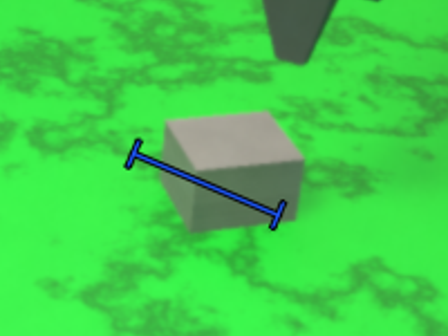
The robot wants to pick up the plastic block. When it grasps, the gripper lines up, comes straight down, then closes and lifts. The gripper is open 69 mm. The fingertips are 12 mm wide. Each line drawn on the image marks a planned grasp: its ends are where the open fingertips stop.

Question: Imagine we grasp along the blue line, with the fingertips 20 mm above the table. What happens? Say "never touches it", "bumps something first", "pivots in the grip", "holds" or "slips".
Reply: slips
